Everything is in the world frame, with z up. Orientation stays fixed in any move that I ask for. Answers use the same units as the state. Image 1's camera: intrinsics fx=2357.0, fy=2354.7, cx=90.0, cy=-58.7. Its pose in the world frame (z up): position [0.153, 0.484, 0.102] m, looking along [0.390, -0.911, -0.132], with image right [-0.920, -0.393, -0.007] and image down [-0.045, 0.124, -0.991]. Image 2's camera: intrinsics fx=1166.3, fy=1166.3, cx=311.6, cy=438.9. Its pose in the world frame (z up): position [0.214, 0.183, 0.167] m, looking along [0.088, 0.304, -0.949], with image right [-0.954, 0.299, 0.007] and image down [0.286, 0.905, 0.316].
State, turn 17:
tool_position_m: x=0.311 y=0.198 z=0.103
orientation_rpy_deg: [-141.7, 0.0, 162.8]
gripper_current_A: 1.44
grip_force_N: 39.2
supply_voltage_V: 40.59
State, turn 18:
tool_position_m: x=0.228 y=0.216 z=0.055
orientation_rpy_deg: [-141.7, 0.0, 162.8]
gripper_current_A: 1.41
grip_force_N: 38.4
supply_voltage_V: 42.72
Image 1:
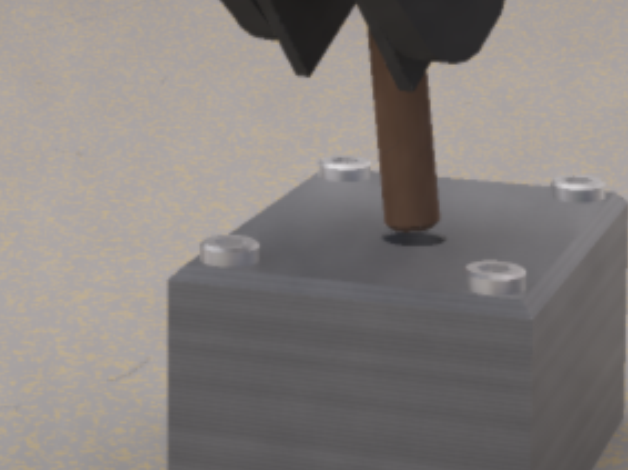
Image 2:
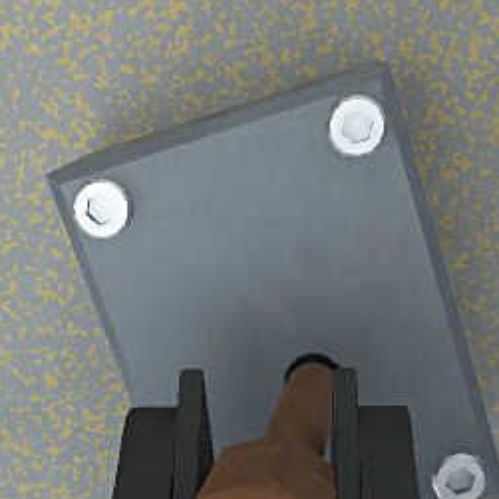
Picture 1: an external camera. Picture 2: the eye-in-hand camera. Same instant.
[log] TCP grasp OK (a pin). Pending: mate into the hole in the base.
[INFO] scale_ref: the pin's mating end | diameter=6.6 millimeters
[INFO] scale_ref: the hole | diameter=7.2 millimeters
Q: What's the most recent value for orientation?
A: [-141.7, 0.0, 162.8]
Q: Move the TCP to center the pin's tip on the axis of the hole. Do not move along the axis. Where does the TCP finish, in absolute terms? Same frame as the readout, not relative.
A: x=0.228 y=0.216 z=0.055
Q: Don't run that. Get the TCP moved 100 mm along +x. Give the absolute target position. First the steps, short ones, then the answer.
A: Now at x=0.228 y=0.216 z=0.055
Move by x=0.100 y=0.000 z=0.000
x: 0.228 + 0.100 = 0.328
y: 0.216 + 0.000 = 0.216
z: 0.055 + 0.000 = 0.055
So: x=0.328 y=0.216 z=0.055
